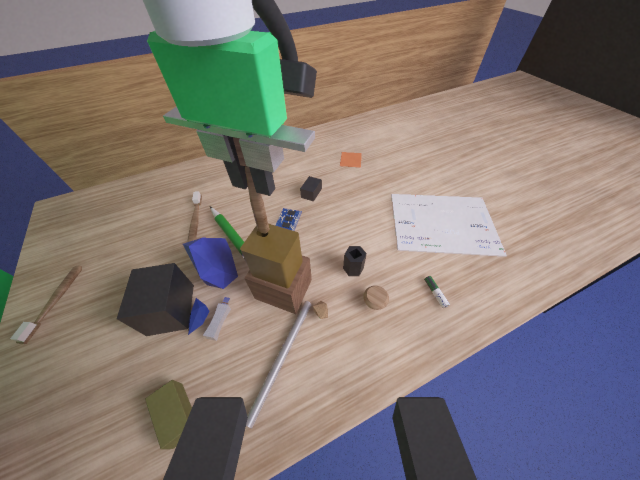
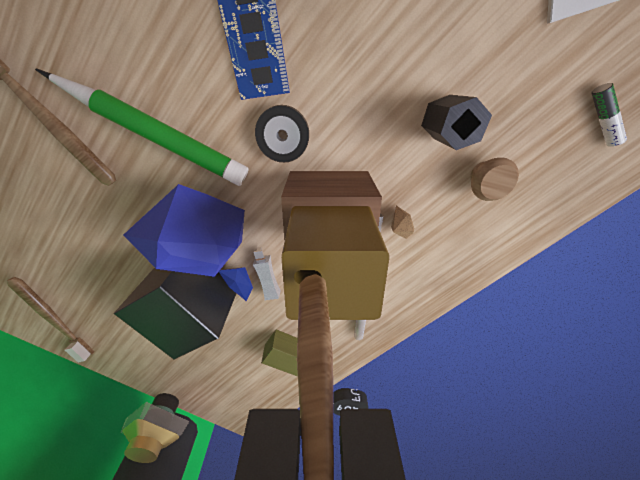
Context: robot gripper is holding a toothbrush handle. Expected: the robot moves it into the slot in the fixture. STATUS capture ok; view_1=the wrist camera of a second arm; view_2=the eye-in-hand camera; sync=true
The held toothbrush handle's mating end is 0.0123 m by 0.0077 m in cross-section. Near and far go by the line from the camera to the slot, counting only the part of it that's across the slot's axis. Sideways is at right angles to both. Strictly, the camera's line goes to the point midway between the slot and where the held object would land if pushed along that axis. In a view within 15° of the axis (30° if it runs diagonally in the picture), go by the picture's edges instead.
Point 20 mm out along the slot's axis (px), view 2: (305, 306)

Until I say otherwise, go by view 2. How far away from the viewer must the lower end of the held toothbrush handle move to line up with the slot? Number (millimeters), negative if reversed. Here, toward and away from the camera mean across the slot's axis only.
1.1

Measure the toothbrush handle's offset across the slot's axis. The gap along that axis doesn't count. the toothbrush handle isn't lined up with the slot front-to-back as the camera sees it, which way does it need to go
back, away from the camera
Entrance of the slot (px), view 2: (307, 277)

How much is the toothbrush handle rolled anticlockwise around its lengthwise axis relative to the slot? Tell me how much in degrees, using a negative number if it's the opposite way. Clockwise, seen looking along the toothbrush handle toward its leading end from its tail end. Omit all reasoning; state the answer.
19

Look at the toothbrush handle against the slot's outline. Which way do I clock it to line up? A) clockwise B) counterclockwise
A
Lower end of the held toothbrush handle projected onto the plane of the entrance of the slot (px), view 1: (264, 233)
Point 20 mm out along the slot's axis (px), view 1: (258, 220)
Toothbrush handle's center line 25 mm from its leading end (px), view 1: (260, 215)
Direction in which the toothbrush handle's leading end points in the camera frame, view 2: [-0.04, -0.49, 0.87]
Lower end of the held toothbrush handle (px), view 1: (264, 231)

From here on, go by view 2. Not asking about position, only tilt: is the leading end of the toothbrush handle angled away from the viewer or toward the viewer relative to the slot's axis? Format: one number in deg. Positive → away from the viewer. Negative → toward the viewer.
0
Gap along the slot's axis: 2.8 mm

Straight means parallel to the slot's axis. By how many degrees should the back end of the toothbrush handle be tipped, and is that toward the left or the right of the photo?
2°, toward the left.
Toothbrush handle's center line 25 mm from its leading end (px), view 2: (313, 318)
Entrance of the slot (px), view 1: (262, 233)

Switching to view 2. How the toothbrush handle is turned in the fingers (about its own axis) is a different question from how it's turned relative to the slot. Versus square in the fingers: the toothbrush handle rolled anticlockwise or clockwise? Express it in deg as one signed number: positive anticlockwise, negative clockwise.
19
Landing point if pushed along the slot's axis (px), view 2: (312, 275)
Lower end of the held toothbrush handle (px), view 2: (312, 279)

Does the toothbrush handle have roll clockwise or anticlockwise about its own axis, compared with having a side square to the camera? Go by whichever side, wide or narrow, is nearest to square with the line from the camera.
Anticlockwise
